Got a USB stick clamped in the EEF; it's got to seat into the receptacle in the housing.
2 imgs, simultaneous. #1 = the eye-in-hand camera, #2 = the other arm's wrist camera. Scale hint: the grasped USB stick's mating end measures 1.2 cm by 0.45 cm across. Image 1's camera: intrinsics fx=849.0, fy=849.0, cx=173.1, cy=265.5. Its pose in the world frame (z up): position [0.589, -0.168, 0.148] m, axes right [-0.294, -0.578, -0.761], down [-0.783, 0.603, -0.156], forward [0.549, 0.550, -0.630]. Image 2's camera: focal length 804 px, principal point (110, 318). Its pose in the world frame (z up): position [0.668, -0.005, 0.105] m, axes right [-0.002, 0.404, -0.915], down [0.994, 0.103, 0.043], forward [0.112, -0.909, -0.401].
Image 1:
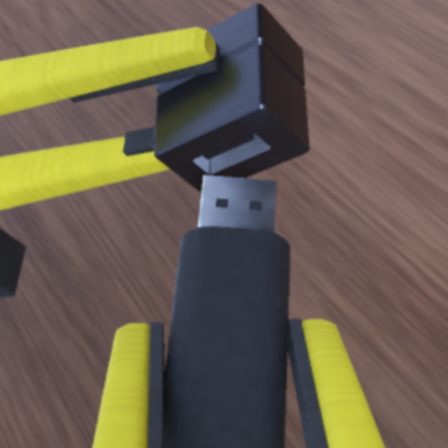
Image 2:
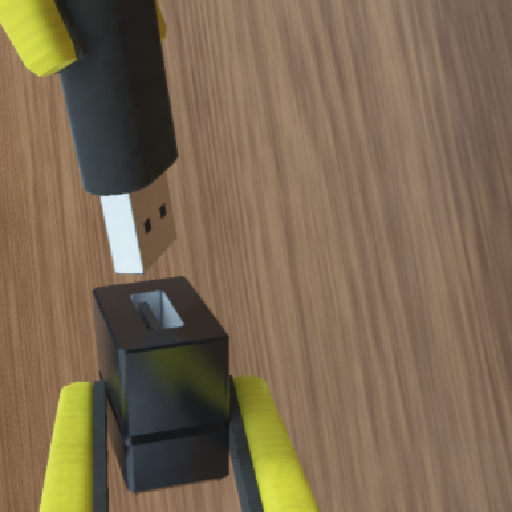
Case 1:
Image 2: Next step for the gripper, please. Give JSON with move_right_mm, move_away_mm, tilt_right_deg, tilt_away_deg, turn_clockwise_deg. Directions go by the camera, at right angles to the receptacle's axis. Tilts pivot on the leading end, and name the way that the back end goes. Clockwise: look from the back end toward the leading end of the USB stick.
{"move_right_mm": 0.8, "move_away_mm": -1.8, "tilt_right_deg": 7, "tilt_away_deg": 2, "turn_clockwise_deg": -37}
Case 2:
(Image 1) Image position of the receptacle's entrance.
(231, 154)
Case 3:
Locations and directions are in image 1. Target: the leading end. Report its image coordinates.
(240, 186)
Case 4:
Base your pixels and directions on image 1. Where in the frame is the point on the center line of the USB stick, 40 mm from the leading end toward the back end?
(222, 410)
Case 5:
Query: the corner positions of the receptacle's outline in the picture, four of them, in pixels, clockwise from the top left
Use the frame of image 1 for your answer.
(192, 160), (254, 132), (271, 148), (209, 174)
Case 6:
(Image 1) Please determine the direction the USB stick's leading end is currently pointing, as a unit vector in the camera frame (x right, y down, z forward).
[0.10, -0.82, 0.57]
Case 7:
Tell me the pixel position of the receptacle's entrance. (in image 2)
(155, 309)
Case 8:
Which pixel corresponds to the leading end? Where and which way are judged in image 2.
(147, 256)
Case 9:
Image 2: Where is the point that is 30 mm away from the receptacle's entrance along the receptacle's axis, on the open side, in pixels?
(146, 95)
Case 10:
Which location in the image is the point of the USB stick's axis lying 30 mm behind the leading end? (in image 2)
(107, 36)
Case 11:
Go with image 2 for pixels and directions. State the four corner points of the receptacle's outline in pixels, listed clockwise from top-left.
(129, 294), (162, 290), (185, 325), (147, 330)
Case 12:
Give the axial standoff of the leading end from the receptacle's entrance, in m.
0.0075 m
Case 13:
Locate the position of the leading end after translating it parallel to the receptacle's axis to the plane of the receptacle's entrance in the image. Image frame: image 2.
(149, 304)
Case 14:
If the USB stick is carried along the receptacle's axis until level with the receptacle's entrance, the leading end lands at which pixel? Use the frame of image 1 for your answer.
(239, 149)
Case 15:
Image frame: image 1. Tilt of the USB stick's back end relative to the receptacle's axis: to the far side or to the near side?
Near side
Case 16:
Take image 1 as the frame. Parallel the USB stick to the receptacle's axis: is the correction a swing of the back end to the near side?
No
